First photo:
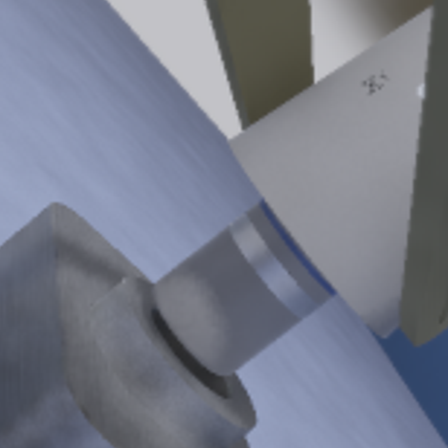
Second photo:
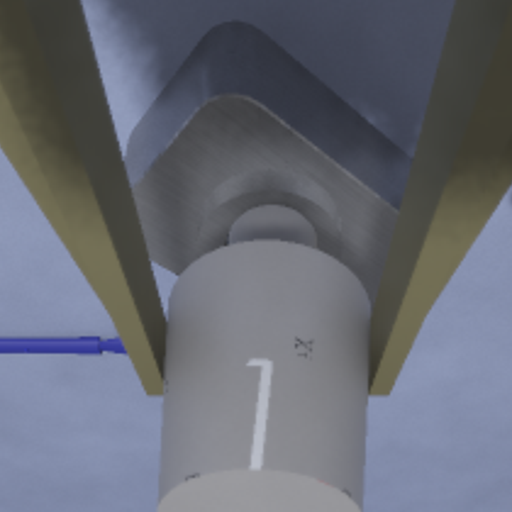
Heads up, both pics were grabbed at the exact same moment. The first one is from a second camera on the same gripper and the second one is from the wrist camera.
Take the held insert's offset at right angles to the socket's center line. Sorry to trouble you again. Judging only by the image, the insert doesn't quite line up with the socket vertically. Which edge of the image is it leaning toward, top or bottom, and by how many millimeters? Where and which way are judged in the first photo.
Top, 2.7 mm
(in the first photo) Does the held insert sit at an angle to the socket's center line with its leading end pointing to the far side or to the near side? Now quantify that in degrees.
far side, 1°
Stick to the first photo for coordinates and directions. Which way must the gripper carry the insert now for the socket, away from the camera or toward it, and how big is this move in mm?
Away from the camera, 5.3 mm.
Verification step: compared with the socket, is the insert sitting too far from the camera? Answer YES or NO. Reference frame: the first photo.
NO
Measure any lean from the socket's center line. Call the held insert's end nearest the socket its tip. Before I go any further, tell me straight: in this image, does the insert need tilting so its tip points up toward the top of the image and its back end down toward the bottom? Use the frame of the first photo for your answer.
No
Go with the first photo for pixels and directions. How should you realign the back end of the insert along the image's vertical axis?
Tilt it up
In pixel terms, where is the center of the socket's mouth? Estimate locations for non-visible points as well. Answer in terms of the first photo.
x=192, y=351
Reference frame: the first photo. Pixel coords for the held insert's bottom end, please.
x=190, y=330
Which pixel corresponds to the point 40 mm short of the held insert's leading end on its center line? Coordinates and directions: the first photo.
x=396, y=171
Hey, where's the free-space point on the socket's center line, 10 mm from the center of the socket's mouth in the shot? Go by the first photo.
x=240, y=311
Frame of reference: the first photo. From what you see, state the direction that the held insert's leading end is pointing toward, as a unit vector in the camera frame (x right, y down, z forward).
[-0.79, 0.61, 0.05]
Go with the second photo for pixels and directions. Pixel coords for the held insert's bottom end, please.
x=272, y=239
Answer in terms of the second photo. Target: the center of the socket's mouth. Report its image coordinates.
x=269, y=251
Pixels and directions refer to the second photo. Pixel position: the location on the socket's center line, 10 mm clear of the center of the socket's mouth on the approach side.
x=269, y=283
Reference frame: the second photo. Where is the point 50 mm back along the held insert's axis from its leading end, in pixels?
x=263, y=437
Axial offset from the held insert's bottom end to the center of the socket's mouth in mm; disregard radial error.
3.1 mm
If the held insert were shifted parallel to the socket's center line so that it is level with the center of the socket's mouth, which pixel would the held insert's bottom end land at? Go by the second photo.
x=272, y=229
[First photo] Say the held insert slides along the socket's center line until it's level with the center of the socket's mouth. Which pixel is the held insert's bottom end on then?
x=175, y=343
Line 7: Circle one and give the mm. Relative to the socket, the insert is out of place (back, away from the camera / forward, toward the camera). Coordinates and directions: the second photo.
Forward, toward the camera, 5.9 mm
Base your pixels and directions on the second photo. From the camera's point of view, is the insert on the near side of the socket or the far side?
The near side.
